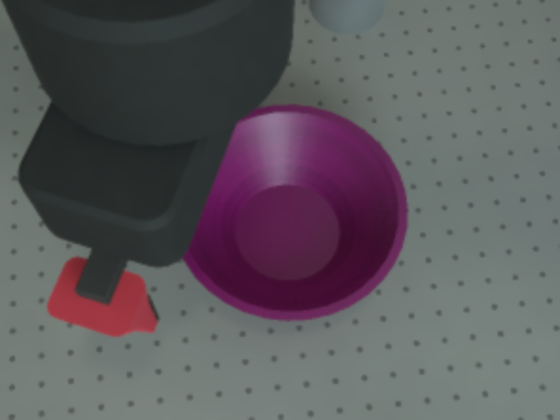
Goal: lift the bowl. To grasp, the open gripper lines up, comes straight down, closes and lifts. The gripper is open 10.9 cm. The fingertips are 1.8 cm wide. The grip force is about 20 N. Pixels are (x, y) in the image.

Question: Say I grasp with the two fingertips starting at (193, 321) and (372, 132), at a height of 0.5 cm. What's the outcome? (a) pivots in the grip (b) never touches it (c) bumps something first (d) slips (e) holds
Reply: e
